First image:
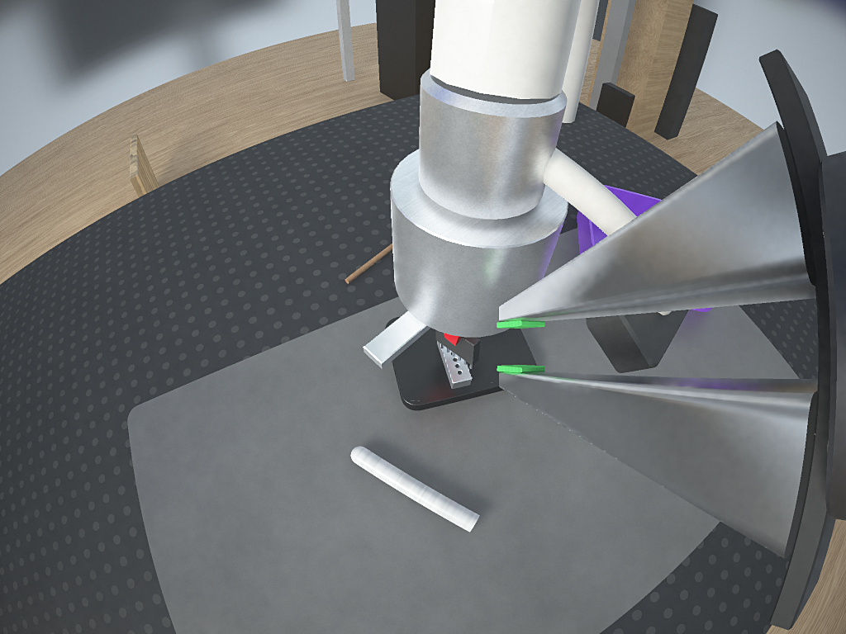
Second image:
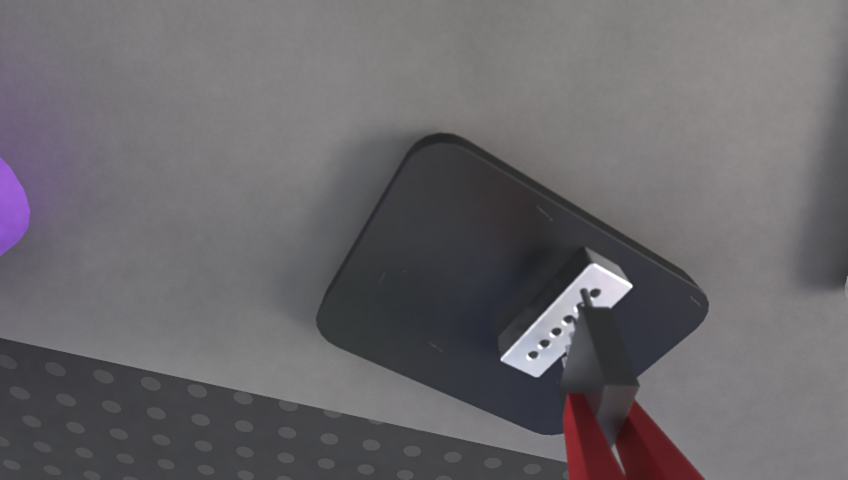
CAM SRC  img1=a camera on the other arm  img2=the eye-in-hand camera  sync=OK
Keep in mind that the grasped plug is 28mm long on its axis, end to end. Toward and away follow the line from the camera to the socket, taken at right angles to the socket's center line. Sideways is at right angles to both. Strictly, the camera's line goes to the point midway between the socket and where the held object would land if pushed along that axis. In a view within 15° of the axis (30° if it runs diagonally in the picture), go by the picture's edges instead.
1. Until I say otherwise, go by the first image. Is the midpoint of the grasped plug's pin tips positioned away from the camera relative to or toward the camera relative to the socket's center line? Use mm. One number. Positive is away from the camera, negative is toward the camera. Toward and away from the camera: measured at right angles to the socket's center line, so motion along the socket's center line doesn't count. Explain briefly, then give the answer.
The first image: leading end at (456, 357), socket at (454, 356)
The second image: leading end at (574, 327), socket at (562, 326)
Let g be the gap along the axis, d the offset away from the first image's camera, and s the offset to the right in the first image
s ≈ 1.7 mm
In the first image it looks -0.5 mm out along the axis: 0.52 g + 0.85 d - 0.01 s = -0.5
In the second image it looks 2.6 mm across the axis (right is positive): -0.98 d - 0.21 s = 2.6
Solving: g = 4.0 mm, d = -3.0 mm
So: -3.0
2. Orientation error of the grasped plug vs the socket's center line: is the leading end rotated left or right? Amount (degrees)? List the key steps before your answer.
Leading end at (456, 357)
10 mm back along its center line: (456, 348)
If it were straight, that would be at (457, 349)
The difference has a component of 1.1 px left
At about 1.55 px/mm, that's 1.1 / 1.55 = 0.7 mm
Its tail end leans asin(0.7 / 10) = 4° that way, so its leading end points right
So: 4° right
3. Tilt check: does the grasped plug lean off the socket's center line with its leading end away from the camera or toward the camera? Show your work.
If it were straight, the grasped plug would be seen about 31° from end-on
It's seen about 37° from end-on
Its tail end leans 37 - 31 = 6° away from the camera, so its leading end points toward the camera
So: toward
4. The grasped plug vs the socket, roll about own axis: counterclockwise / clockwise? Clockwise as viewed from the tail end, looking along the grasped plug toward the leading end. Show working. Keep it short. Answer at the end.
Across its leading end, its midline runs from (441, 347) to (472, 368)
Matched to the socket, that would run from (450, 342) to (462, 373)
So it's rolled about 32° counterclockwise
So: counterclockwise
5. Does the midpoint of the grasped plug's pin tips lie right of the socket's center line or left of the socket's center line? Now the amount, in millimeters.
1.7 mm right
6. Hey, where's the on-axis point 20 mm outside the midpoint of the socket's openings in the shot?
(456, 340)
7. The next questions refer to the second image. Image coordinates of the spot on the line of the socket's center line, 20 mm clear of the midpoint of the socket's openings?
(584, 385)
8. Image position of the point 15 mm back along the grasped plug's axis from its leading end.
(588, 377)
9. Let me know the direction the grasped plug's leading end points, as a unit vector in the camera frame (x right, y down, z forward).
[0.07, -0.59, 0.80]
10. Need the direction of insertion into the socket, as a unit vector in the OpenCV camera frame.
[0.03, -0.50, 0.87]
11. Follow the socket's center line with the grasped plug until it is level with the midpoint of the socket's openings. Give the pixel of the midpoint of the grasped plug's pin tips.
(570, 317)
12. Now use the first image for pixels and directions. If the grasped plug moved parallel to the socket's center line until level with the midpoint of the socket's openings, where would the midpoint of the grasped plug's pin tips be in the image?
(456, 360)
